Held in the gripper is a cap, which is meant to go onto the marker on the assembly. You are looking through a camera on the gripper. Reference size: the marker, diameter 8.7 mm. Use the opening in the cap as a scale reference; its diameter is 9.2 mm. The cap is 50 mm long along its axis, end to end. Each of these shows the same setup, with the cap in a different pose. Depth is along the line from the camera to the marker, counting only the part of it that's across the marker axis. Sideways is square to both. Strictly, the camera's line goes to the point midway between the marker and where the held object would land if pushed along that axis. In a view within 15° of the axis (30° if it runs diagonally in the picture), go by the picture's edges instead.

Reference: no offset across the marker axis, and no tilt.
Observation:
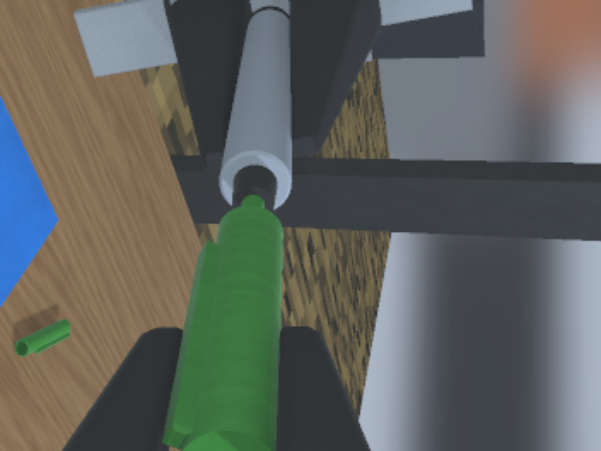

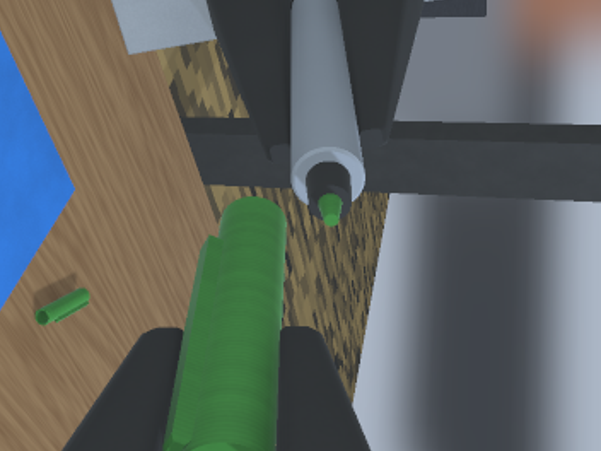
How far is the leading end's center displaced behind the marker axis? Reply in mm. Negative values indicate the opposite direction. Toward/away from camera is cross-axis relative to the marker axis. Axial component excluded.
-0.2
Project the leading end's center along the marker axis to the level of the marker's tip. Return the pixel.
(254, 219)
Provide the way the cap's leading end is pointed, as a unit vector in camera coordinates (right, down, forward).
[0.00, -0.50, 0.87]

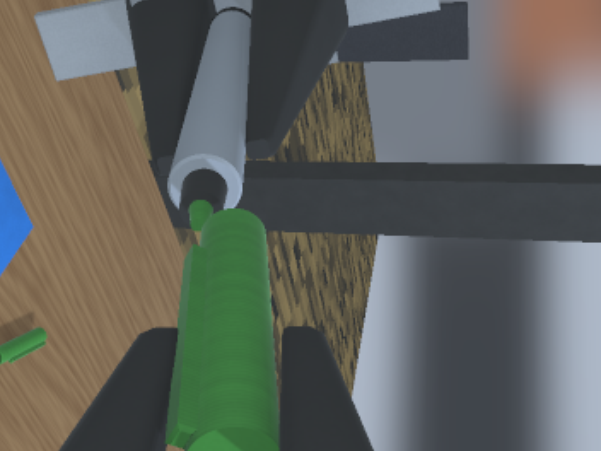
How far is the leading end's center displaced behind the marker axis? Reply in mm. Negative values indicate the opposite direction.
0.9
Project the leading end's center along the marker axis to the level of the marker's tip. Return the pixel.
(233, 234)
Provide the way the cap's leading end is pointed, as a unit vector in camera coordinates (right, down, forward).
[-0.09, -0.42, 0.91]

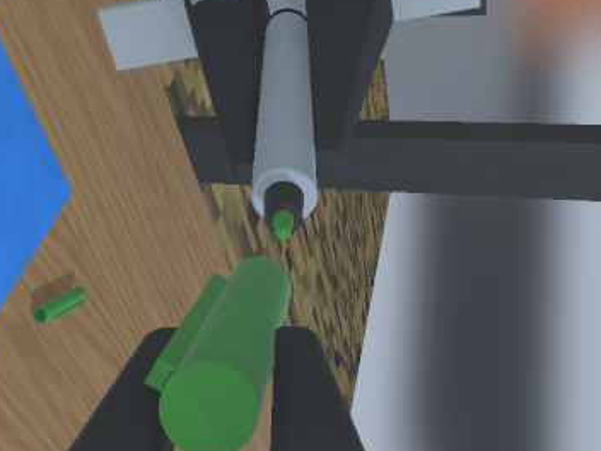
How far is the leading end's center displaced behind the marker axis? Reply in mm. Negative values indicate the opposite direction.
-0.7
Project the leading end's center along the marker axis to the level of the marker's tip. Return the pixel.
(262, 230)
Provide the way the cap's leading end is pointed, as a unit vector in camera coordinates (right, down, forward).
[0.05, -0.09, 0.99]

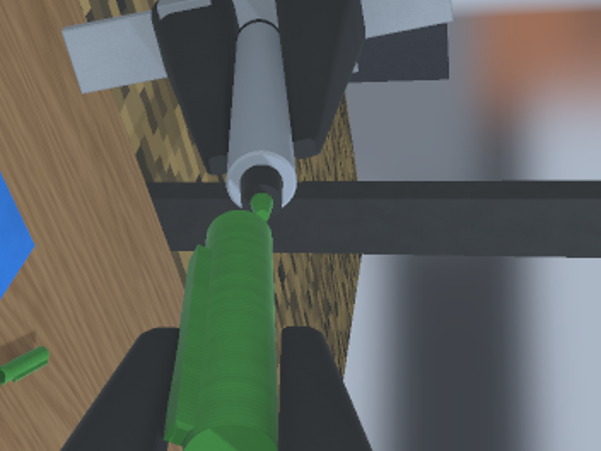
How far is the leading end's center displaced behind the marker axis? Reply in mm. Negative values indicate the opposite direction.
0.0
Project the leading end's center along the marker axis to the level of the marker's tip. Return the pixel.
(240, 216)
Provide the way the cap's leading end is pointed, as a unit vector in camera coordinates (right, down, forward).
[-0.06, -0.40, 0.91]

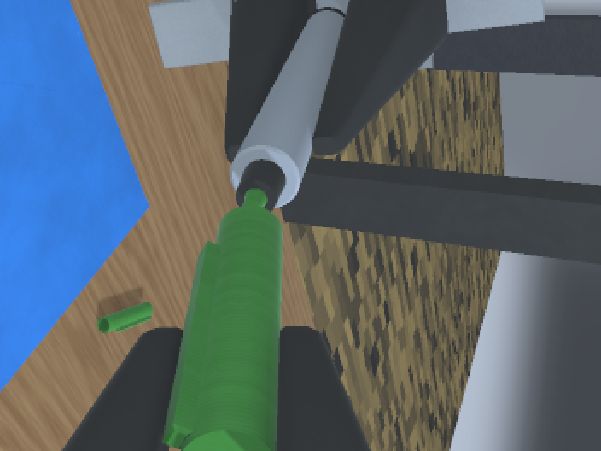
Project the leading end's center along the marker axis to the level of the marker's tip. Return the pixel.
(257, 215)
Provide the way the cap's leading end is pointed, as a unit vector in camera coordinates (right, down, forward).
[-0.01, -0.43, 0.90]
